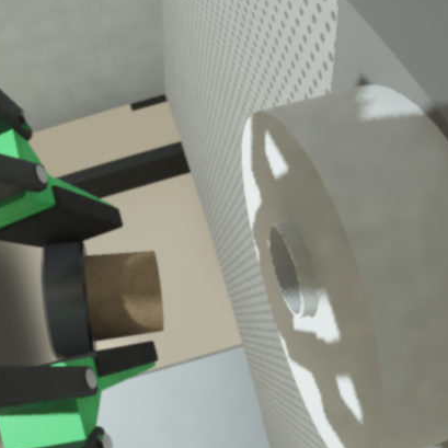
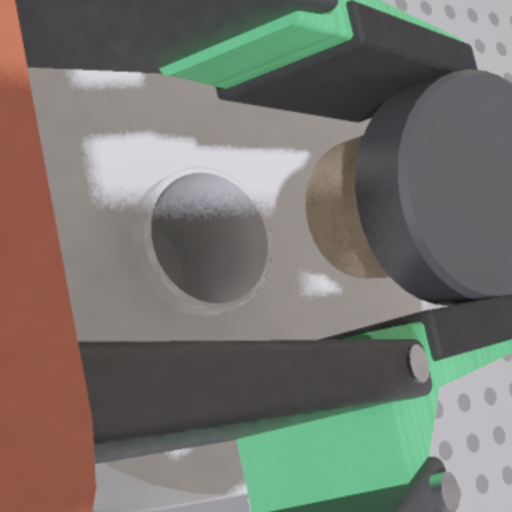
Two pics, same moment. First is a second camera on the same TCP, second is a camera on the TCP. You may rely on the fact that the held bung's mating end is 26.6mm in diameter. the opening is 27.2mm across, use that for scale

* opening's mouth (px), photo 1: (284, 271)
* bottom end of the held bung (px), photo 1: (158, 290)
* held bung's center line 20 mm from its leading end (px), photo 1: (94, 298)
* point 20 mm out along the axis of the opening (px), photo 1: (222, 290)
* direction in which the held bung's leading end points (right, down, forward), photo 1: [0.99, -0.11, -0.01]
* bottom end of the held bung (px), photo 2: (363, 208)
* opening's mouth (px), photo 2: (211, 236)
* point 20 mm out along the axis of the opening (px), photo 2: (269, 209)
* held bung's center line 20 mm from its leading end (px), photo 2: (435, 194)
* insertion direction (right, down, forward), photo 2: [-0.70, 0.32, 0.64]
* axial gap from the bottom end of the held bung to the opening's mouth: 38.7 mm
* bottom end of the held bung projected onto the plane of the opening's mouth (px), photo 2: (241, 261)
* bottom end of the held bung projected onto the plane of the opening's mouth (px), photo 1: (275, 256)
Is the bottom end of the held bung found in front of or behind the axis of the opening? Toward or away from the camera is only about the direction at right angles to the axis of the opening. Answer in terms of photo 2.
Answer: behind
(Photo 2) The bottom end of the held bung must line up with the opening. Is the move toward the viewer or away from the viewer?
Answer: toward
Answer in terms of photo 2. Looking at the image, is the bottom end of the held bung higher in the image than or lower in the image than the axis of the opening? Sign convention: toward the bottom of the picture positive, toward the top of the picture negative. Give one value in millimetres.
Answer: +7.0
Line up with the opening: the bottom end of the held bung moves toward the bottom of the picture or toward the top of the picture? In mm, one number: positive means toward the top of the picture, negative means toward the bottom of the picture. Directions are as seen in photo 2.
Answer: +7.0
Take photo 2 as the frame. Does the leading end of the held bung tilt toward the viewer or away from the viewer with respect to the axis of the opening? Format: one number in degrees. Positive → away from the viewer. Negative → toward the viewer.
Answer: +7
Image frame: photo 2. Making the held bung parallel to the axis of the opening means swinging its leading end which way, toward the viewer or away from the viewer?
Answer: toward
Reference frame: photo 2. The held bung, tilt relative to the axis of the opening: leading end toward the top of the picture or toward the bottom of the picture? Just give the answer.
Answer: up
